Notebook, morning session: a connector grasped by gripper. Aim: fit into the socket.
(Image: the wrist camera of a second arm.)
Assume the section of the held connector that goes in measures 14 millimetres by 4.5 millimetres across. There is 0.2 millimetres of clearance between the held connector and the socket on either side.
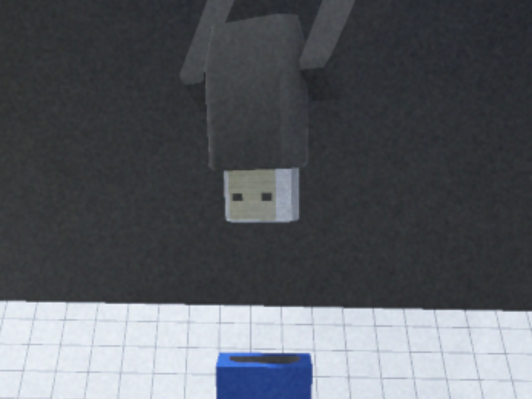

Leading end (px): (259, 220)
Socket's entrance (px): (264, 359)
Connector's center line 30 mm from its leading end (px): (254, 33)
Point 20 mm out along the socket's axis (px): (265, 260)
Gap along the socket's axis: 27.9 mm
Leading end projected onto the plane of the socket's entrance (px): (257, 366)
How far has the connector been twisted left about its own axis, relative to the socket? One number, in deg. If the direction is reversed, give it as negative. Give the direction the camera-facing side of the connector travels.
30
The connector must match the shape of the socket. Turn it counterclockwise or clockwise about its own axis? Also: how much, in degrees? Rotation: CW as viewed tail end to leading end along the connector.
Counterclockwise, 30 deg
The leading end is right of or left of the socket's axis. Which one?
Left
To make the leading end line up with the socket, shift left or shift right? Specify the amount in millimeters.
Right, 1.3 mm
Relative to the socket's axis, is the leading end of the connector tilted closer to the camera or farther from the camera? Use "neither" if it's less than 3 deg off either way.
neither
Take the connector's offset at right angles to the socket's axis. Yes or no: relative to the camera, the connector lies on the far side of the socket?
No
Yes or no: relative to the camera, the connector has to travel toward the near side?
No
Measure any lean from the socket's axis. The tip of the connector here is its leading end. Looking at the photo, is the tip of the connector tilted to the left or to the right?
To the right.
